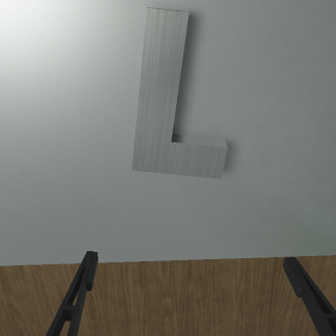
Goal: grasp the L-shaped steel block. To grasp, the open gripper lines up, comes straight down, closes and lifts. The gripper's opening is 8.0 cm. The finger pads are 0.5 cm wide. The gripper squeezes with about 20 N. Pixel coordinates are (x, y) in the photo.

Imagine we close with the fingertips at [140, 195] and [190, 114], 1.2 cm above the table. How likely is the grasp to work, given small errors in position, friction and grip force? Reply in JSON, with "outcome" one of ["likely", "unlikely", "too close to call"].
{"outcome": "too close to call"}
